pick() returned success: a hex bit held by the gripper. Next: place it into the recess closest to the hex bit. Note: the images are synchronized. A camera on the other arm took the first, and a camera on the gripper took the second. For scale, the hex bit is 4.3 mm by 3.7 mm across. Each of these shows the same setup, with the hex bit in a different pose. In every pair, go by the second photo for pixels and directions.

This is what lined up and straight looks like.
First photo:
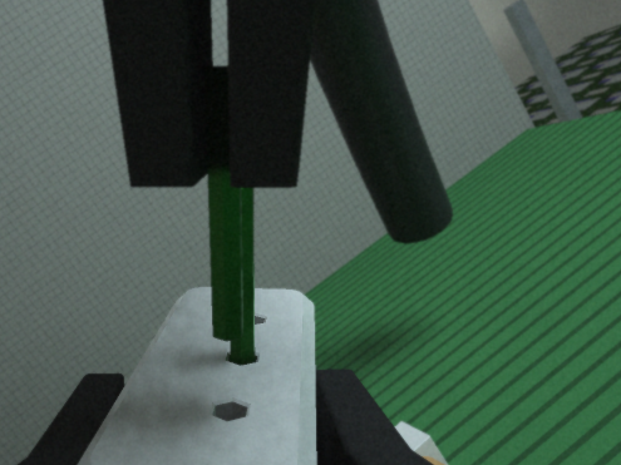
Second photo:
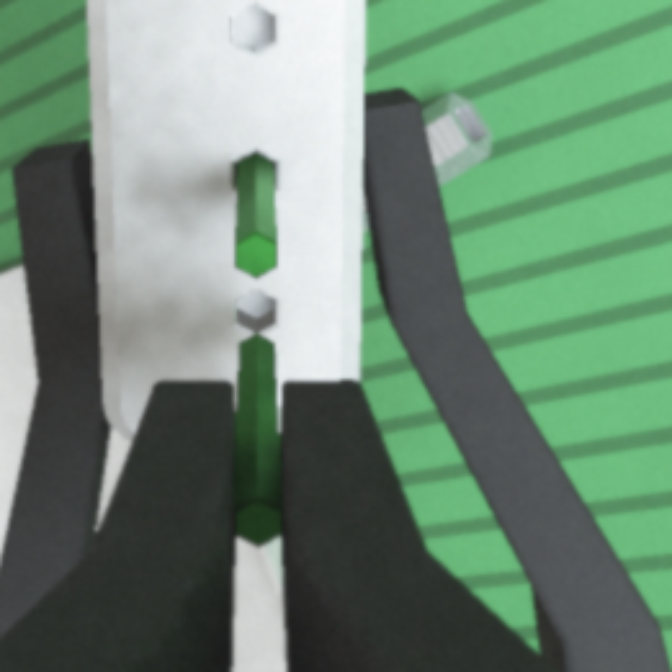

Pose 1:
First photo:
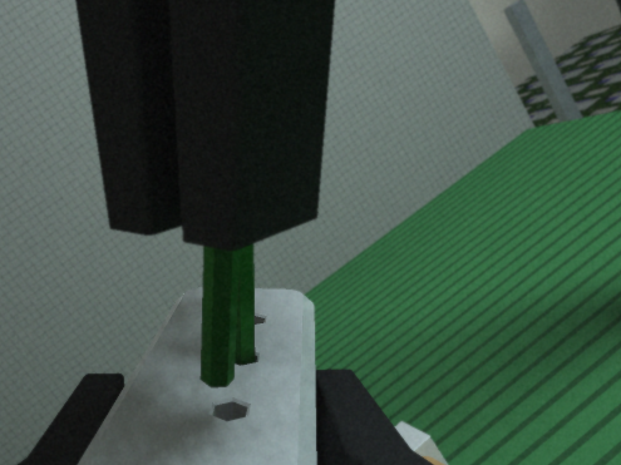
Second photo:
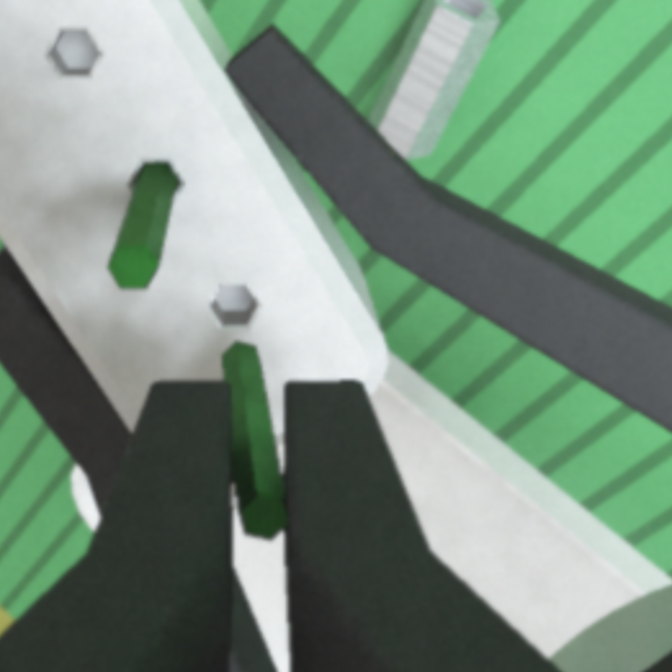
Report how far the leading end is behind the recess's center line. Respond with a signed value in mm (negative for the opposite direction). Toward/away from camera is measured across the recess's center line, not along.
3

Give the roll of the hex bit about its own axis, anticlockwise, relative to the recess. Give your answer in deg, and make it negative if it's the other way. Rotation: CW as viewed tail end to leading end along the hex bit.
-16.2
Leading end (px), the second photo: [241, 358]
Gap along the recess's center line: 6 mm

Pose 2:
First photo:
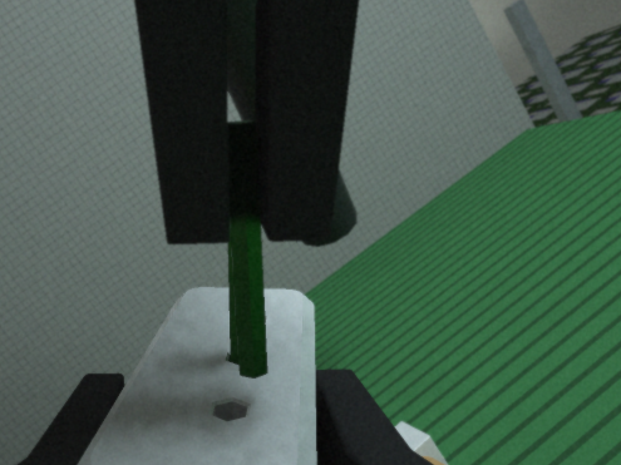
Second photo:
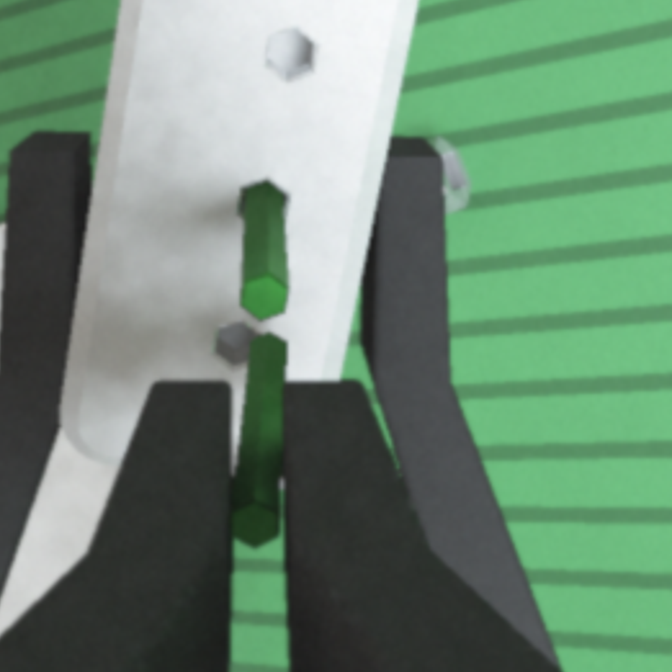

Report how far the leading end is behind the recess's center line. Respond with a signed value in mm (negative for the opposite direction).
-1

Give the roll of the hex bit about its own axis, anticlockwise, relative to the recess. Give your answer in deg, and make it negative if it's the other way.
10.4
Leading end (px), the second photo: [269, 349]
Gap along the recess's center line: 5 mm

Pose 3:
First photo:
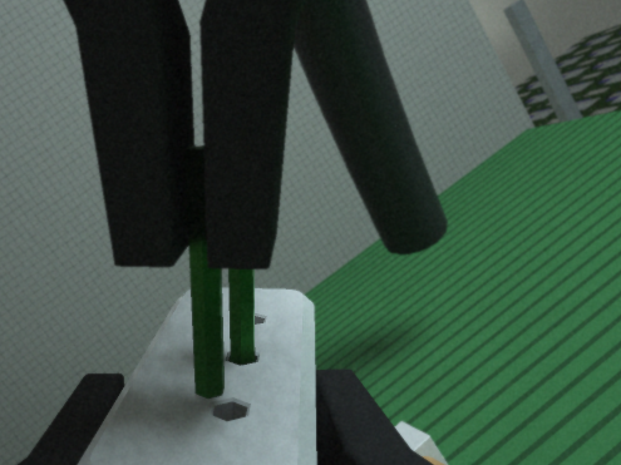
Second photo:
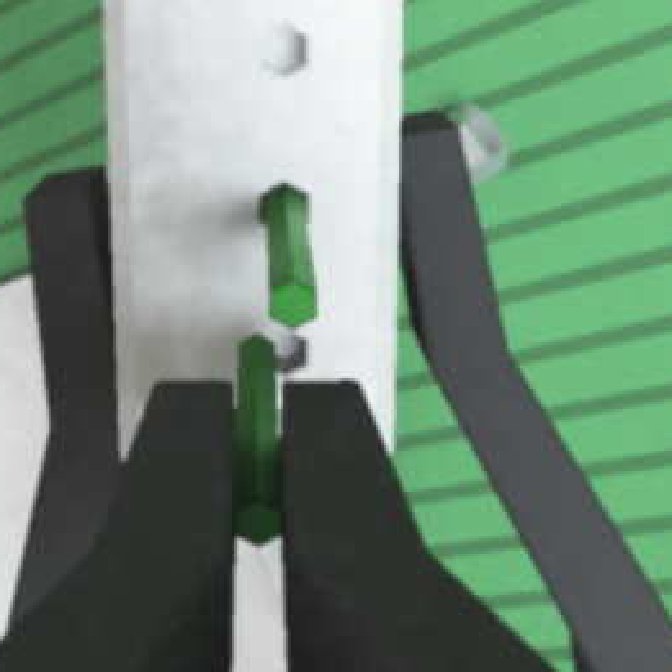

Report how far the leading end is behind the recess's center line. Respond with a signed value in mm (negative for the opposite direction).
-1

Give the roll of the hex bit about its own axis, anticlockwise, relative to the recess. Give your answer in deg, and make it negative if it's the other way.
0.4
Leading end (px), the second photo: [257, 351]
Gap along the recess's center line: 2 mm
